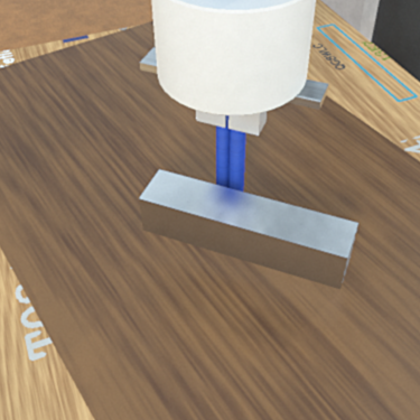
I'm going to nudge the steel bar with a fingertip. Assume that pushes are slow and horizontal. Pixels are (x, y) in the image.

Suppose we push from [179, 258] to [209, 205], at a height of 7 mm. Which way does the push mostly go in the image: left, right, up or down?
up

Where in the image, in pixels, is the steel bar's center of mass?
[245, 226]

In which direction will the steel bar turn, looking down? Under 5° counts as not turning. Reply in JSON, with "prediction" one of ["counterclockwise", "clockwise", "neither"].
{"prediction": "clockwise"}
